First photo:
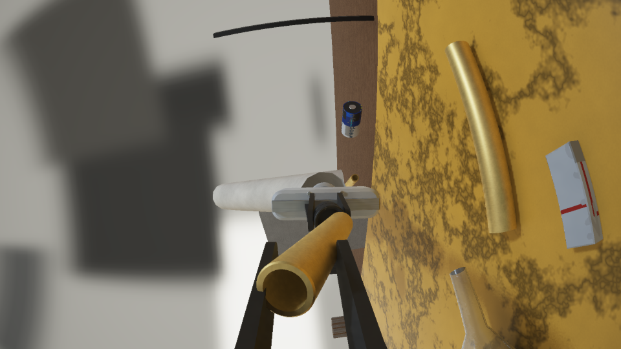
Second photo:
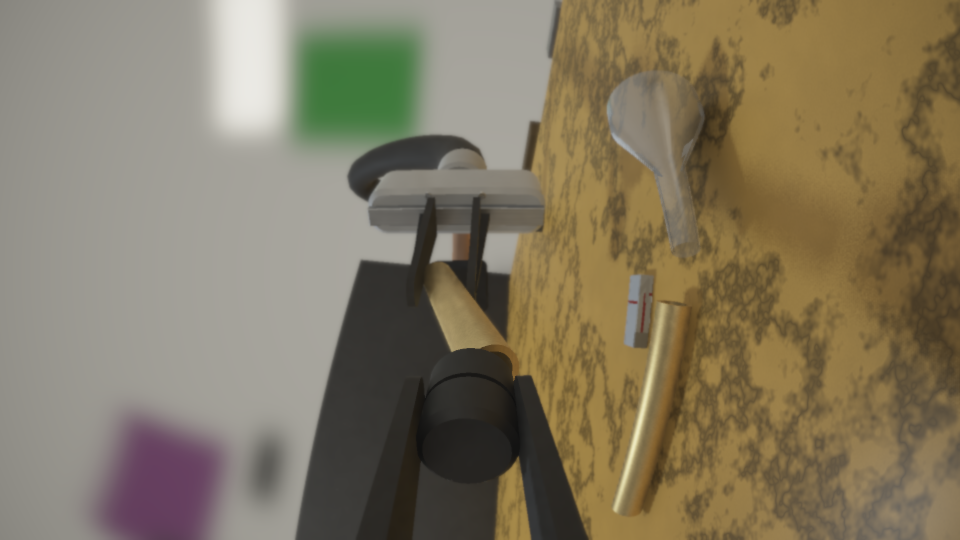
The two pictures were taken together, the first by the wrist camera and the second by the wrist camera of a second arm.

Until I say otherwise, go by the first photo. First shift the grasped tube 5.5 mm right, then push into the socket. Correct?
Not yet. That move goes the wrong way. Swing the grasped tube's rear end 15 degrees right, pivoting on its leading end. Move the grasped tube 5.5 mm left. Then slide it straight in.
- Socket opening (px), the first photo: (331, 222)
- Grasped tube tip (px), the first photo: (340, 224)
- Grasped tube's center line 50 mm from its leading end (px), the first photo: (326, 241)
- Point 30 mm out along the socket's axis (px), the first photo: (336, 232)
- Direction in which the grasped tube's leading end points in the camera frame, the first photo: [0.24, 0.01, 0.97]
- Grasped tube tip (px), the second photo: (491, 370)
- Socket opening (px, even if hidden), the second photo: (471, 384)
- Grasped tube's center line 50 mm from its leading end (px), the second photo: (458, 313)
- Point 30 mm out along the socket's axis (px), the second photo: (475, 337)
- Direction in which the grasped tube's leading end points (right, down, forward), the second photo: [0.24, 0.24, -0.94]
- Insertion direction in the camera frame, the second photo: [-0.02, 0.28, -0.96]
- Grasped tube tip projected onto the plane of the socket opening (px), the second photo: (491, 383)
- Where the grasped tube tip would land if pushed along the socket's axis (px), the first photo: (339, 222)

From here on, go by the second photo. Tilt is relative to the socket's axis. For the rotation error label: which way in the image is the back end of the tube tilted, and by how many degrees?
Left, 15°

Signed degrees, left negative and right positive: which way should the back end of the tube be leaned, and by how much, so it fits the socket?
+15°
